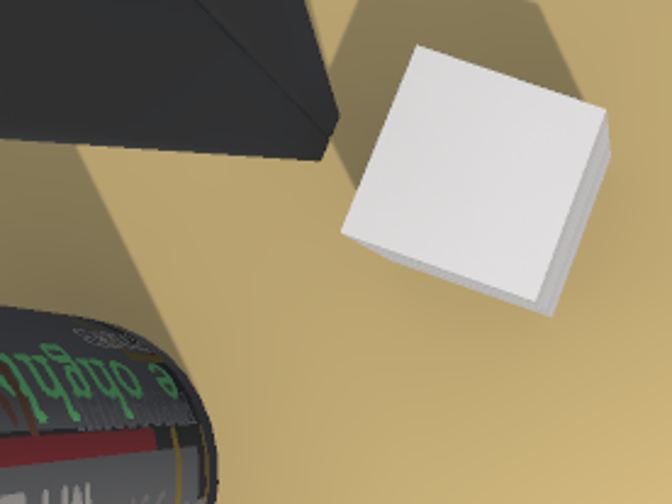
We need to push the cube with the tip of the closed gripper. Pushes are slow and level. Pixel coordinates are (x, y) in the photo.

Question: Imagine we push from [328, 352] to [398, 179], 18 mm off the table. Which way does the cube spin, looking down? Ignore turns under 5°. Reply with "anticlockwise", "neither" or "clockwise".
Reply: clockwise
